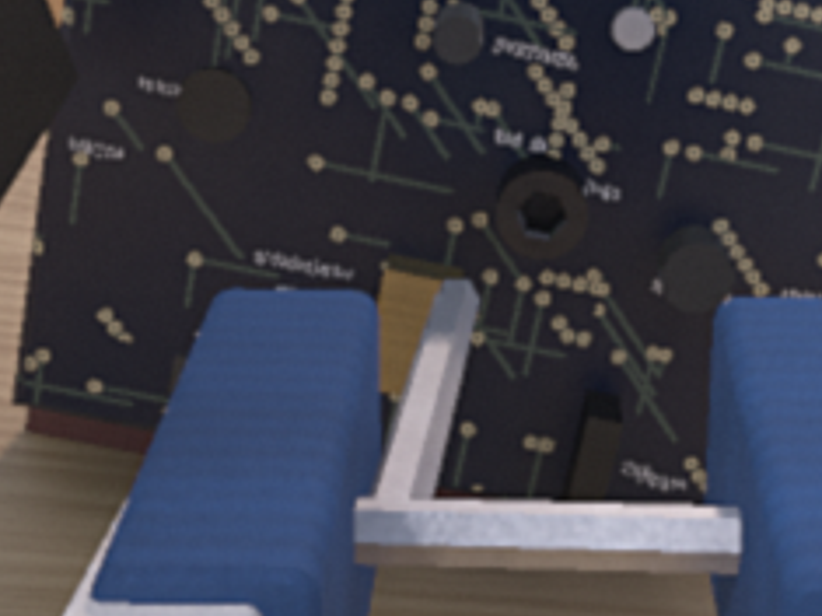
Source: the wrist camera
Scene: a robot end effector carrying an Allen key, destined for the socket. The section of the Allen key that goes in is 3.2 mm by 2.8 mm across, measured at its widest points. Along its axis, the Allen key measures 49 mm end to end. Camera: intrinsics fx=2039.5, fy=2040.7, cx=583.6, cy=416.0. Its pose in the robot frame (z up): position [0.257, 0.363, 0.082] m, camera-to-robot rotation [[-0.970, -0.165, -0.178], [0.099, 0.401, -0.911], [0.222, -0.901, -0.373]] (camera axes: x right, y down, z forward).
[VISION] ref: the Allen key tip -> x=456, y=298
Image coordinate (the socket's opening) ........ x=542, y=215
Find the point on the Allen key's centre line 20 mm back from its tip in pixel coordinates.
x=434, y=375

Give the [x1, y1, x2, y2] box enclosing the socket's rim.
[520, 195, 563, 236]

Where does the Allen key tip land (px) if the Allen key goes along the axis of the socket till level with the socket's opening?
x=462, y=239

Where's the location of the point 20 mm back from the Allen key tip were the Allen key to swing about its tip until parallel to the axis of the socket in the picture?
x=445, y=407

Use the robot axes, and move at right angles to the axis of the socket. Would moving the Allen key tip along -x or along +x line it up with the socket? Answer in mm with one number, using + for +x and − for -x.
-5.5

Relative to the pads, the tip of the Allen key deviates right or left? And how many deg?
right, 2 degrees

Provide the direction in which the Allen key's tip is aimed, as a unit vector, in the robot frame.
[-0.13, -0.99, -0.09]

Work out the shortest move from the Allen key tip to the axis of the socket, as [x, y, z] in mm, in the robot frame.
[-5.5, 0.4, 3.2]

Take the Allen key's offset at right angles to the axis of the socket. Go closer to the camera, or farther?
Closer.

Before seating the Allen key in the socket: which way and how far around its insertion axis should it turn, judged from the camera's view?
clockwise 11°

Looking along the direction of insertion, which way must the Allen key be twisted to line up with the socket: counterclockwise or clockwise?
clockwise

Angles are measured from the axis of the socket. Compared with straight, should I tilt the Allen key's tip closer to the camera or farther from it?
Closer to the camera.

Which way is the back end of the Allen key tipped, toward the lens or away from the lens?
Toward the lens

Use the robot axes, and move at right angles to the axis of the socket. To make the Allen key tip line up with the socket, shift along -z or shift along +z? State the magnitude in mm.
+z, 3.2 mm

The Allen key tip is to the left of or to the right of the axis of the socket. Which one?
left

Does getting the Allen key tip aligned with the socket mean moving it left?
no

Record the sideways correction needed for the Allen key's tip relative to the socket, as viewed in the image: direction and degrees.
Left, 2°

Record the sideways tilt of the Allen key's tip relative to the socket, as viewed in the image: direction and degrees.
Right, 2°
